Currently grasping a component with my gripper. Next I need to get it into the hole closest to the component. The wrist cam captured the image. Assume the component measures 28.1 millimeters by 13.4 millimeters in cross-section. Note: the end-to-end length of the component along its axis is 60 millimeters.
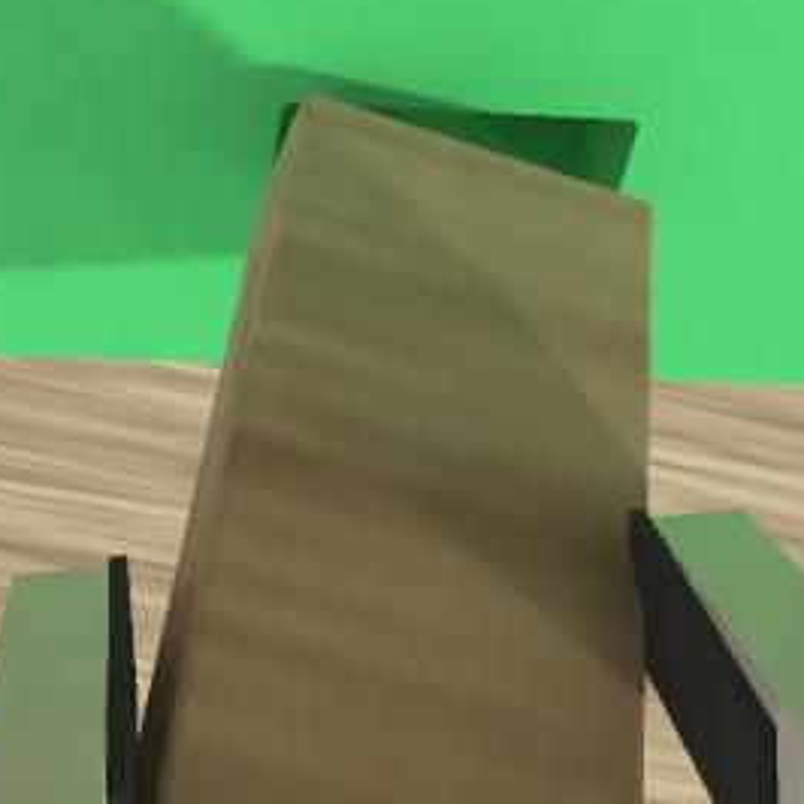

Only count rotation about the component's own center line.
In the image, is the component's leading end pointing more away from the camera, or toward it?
Away
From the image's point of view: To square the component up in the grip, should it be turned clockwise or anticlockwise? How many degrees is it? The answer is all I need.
Anticlockwise, 17 deg
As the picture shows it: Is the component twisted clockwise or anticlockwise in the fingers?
Clockwise
